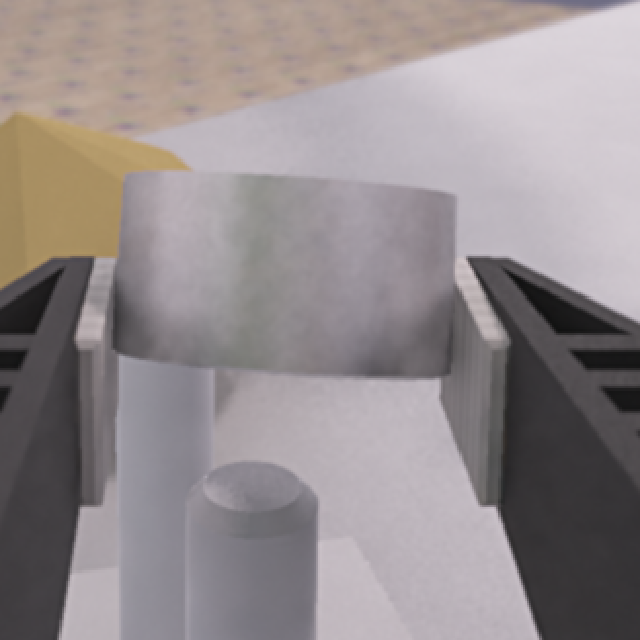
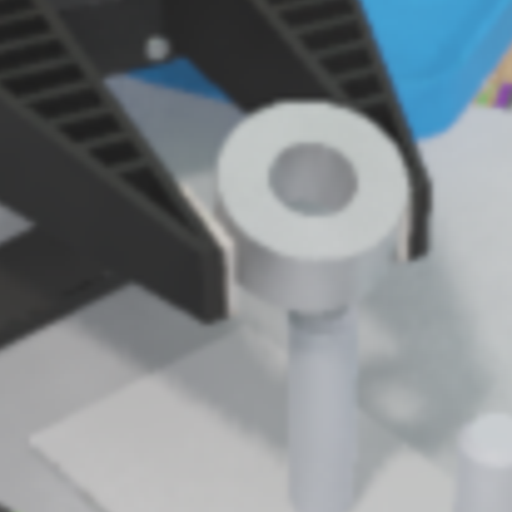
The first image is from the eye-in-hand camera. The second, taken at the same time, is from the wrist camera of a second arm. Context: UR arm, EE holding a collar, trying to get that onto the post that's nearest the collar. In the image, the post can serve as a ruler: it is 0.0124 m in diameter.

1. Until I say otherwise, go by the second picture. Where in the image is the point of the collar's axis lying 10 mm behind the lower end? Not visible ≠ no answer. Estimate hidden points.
(309, 200)
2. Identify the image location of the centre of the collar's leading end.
(303, 236)
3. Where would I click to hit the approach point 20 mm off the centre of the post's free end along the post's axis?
(323, 207)
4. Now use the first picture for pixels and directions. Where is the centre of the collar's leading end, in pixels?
(279, 362)
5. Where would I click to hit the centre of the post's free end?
(252, 485)
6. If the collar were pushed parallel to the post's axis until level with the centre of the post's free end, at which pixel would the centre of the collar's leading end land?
(278, 501)
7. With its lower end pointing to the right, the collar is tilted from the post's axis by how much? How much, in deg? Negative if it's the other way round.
-3.2
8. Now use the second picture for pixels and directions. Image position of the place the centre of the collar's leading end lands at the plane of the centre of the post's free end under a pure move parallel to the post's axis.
(303, 300)
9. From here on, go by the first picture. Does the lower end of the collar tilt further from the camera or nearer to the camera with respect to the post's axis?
Nearer
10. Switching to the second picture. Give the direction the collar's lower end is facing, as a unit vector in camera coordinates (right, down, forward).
[-0.12, 0.37, 0.92]
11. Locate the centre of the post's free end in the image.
(322, 305)
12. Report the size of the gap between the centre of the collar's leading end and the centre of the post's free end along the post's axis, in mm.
13.5
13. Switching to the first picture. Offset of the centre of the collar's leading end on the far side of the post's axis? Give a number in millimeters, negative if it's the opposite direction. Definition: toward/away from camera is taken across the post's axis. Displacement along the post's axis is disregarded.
-2.6
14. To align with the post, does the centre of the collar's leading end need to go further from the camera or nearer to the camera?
Further
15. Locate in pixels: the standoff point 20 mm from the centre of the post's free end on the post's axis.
(253, 281)
